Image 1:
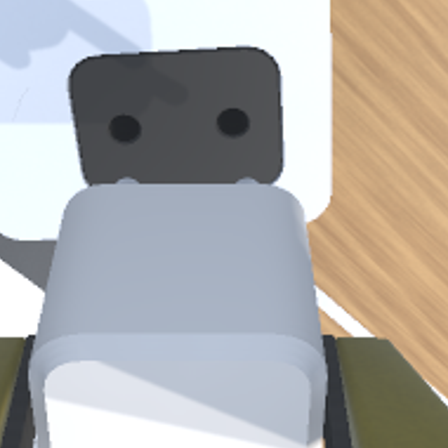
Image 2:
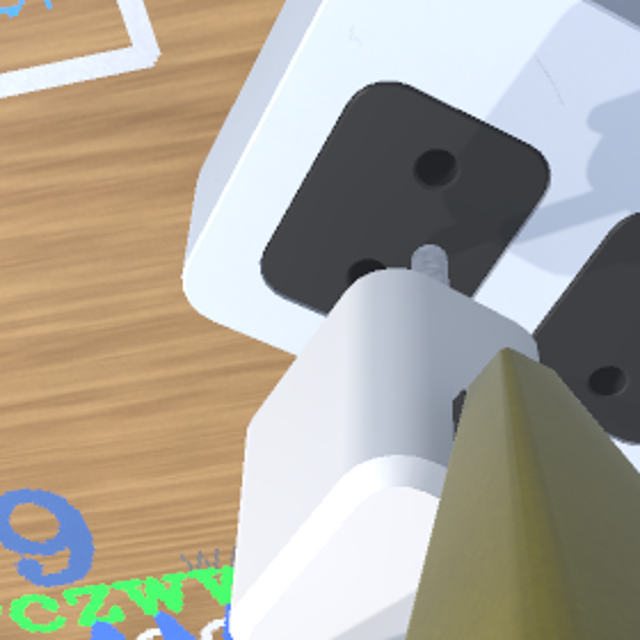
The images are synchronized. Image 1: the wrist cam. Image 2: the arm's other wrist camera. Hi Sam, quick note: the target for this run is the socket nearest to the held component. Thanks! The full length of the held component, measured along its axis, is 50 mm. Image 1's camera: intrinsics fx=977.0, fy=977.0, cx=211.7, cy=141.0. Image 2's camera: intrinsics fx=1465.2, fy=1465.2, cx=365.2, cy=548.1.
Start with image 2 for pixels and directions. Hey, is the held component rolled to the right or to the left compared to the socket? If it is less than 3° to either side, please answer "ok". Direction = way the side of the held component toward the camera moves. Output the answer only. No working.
Right
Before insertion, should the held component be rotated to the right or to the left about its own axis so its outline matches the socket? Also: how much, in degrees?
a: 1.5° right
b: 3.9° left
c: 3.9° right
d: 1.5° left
b
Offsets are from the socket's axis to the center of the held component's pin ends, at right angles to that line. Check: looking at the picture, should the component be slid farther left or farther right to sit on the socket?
Farther right
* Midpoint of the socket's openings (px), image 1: [178, 126]
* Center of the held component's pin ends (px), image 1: [187, 187]
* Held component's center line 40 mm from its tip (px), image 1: [180, 366]
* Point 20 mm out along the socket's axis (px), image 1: [174, 190]
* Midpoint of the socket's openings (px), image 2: [401, 225]
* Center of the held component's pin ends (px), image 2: [387, 311]
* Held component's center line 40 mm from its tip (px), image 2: [390, 536]
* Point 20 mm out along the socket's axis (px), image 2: [403, 315]
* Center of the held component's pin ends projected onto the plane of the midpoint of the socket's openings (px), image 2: [387, 232]
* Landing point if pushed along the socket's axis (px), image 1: [189, 131]
